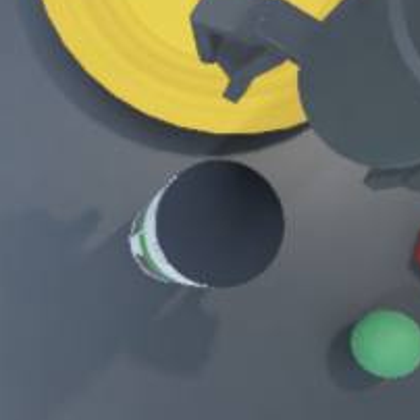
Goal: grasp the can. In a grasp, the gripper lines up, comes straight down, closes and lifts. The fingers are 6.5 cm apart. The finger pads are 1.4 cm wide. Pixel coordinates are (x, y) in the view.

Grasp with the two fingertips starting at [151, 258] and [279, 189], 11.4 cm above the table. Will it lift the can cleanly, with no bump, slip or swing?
Yes
